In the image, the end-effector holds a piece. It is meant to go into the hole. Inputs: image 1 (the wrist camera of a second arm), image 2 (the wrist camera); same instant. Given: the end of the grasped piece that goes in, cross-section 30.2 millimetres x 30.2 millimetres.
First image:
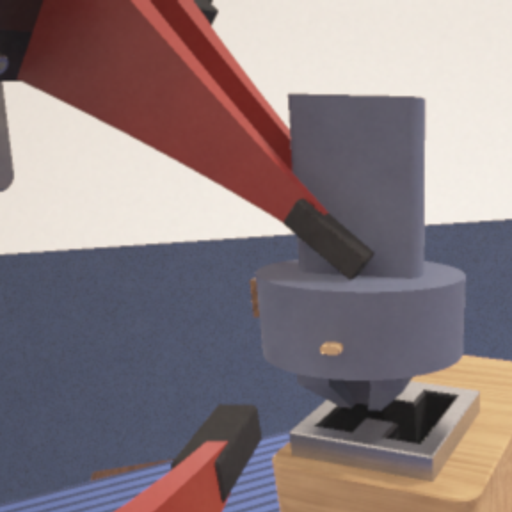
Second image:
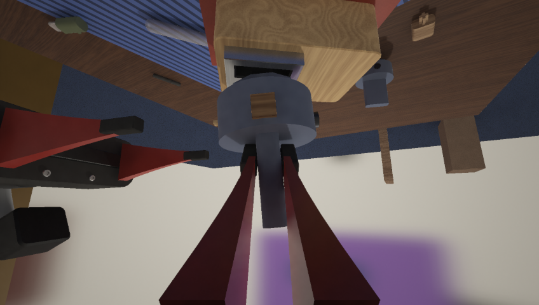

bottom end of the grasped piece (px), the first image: (365, 401)
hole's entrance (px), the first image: (390, 409)
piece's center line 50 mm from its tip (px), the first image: (360, 229)
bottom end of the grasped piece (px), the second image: (262, 79)
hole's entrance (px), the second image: (261, 83)
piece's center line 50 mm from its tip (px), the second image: (269, 161)
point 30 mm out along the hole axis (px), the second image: (260, 128)
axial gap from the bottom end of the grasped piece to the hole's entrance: 2 mm
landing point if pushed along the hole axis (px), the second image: (262, 76)
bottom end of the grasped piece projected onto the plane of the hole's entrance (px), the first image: (366, 406)

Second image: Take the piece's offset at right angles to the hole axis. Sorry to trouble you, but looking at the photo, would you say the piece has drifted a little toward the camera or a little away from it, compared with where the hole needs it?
toward

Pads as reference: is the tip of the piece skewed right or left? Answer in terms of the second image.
left

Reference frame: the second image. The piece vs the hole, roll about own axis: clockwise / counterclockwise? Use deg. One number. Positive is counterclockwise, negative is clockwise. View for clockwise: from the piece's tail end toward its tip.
+10

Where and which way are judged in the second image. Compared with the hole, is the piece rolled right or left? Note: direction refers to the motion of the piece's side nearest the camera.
left

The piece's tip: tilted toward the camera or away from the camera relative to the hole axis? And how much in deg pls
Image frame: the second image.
0 degrees

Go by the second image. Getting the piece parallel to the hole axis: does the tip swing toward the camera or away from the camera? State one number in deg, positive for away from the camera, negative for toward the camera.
0

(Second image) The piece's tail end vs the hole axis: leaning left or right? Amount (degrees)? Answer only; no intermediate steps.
right, 5 degrees

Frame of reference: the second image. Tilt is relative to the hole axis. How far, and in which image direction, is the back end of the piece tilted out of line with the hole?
5° to the right

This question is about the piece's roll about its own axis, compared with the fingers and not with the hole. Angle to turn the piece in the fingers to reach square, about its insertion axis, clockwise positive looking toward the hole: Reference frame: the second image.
+2°

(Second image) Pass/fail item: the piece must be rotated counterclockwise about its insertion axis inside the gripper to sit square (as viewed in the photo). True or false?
False

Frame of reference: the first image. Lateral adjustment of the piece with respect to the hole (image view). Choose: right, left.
Right

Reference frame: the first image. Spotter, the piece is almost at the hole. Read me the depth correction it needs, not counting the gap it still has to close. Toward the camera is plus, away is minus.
+3 mm

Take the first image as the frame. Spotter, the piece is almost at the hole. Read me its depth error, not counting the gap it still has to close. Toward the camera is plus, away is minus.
-3 mm
